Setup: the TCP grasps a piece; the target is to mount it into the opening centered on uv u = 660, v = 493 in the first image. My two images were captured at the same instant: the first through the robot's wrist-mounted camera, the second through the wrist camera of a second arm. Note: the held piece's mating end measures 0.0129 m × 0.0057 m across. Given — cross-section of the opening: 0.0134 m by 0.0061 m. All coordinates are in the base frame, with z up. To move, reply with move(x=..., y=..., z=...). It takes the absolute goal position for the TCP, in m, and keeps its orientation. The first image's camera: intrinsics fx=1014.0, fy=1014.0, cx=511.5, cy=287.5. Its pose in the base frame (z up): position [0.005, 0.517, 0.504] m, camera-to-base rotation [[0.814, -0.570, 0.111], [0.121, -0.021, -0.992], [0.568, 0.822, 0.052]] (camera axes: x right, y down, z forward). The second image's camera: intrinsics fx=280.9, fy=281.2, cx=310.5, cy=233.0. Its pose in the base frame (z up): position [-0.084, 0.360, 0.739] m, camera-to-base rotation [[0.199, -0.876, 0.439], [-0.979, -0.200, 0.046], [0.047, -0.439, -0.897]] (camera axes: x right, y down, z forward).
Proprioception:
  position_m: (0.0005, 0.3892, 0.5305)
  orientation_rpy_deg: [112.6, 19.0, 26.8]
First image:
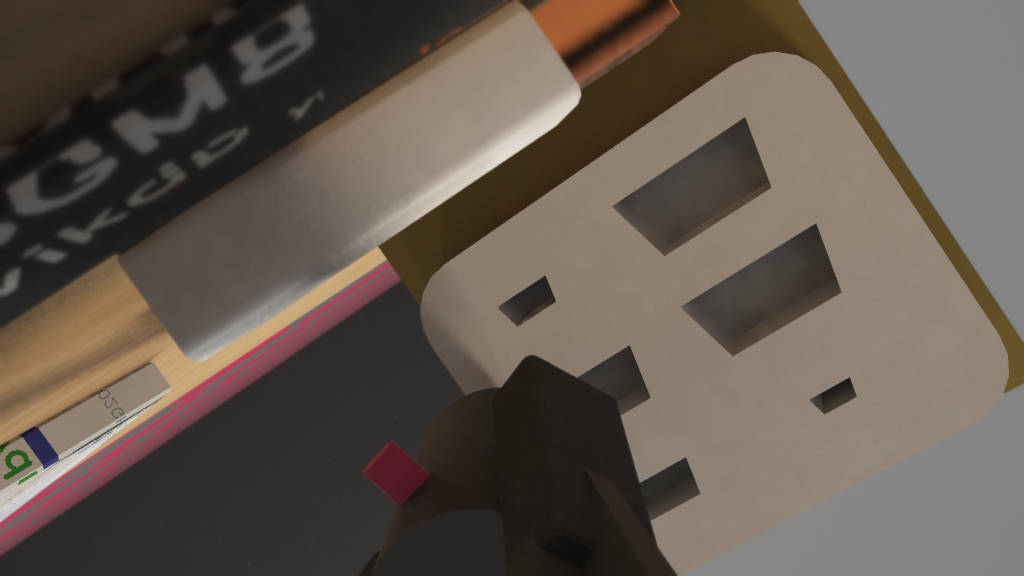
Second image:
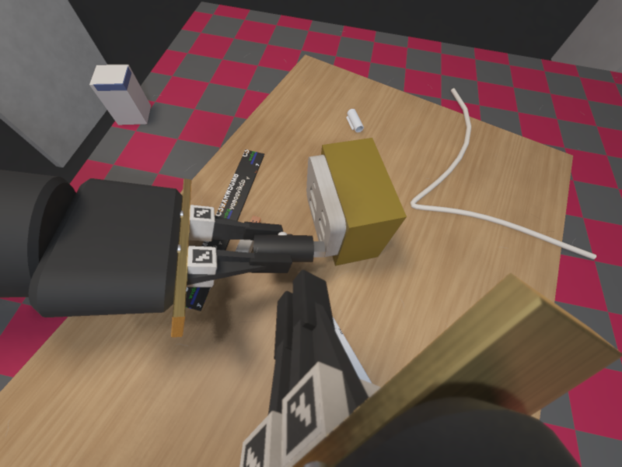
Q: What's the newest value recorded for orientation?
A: [112.6, 19.0, 26.8]

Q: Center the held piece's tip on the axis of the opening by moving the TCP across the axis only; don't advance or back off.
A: move(x=0.0159, y=0.3963, z=0.5524)

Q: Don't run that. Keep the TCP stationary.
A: move(x=0.0005, y=0.3892, z=0.5305)
